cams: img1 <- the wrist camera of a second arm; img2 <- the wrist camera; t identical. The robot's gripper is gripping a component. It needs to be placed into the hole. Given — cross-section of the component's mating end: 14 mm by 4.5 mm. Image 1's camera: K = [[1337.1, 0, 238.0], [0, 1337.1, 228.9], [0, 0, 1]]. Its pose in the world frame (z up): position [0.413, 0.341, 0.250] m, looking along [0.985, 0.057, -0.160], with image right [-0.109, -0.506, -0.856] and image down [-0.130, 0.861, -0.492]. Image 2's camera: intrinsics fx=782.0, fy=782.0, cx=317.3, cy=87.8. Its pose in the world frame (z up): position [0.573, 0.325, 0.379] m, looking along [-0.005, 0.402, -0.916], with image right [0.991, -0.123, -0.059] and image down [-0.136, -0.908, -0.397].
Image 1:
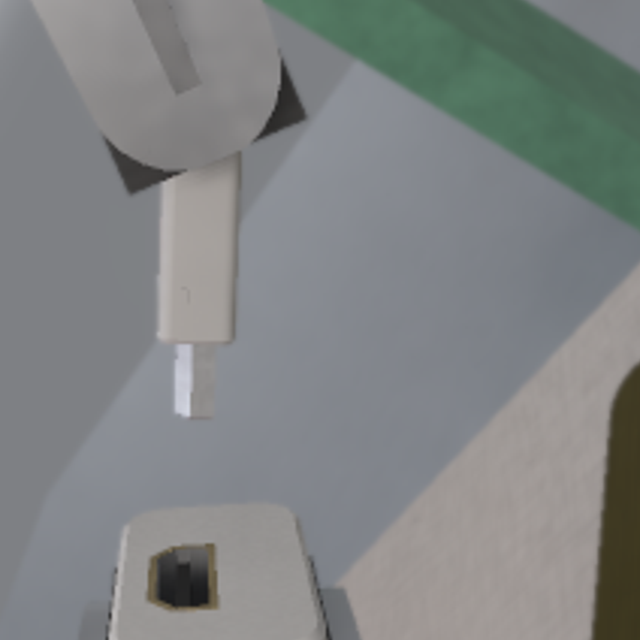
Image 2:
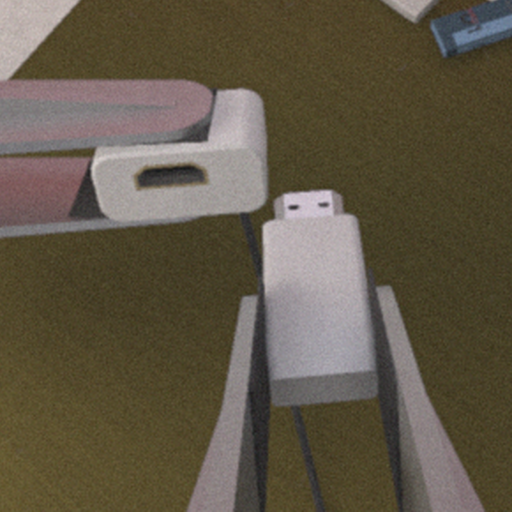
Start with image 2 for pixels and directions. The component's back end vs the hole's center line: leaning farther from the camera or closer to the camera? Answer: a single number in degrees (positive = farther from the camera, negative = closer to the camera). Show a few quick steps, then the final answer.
If it were straight, the component would be seen about 41° from end-on
It's seen about 46° from end-on
Its back end leans 46 - 41 = 5° farther from the camera, so its tip points closer to the camera
So: 5
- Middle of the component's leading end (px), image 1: (193, 403)
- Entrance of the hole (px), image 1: (182, 576)
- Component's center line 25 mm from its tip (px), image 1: (200, 192)
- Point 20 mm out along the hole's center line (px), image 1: (170, 376)
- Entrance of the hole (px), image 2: (170, 175)
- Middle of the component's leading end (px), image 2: (307, 198)
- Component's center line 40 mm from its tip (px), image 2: (322, 368)
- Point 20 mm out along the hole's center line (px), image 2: (161, 240)
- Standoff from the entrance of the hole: 9.3 mm
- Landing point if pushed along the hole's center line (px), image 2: (305, 171)
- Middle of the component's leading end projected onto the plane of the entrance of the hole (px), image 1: (198, 479)
